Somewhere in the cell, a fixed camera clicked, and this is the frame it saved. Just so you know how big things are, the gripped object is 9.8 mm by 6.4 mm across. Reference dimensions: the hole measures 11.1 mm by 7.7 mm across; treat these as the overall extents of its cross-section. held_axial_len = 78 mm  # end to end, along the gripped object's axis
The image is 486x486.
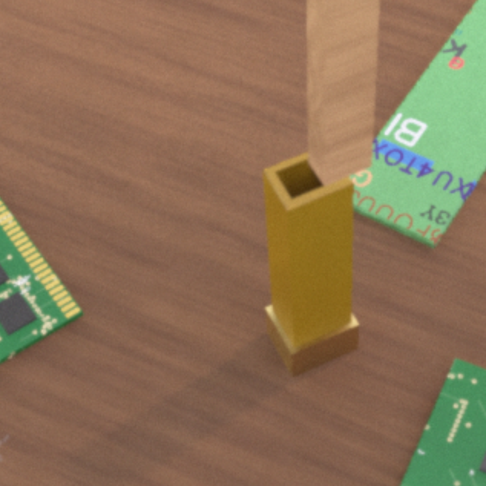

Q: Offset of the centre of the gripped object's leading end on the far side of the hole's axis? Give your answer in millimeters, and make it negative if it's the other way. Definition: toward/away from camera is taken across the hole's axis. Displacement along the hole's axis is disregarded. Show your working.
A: Bottom at (339, 164), hole at (307, 175)
Gap along the axis ≈ 19.1 mm
Pushed straight in, it lands at (339, 224)
Its miss has a component of 49.2 px closer to the camera
Scale that way ≈ 4.05 px/mm
Offset = 49.2 / 4.05 = 12.1 mm
Answer: -12.1
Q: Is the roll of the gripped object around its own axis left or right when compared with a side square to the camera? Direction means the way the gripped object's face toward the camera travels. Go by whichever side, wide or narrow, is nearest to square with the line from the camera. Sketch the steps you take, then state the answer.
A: Across its bottom, its midline runs from (316, 174) to (363, 154)
Square to the camera, that would run from (313, 163) to (366, 164)
So it's rolled about 29° right
Answer: right
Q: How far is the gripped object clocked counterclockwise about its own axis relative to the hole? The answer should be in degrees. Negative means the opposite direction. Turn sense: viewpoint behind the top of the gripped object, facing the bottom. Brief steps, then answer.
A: Across its bottom, its midline runs from (316, 174) to (363, 154)
Matched to the hole, that would run from (316, 173) to (363, 154)
So it's rolled about 1° counterclockwise
Answer: 1
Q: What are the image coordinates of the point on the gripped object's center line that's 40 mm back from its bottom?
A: (342, 11)
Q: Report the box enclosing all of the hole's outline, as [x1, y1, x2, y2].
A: [274, 152, 341, 199]
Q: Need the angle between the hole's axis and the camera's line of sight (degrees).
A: 38°
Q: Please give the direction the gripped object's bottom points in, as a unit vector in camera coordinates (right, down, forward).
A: [0.03, 0.62, 0.78]
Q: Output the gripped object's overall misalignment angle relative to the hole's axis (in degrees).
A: 1°
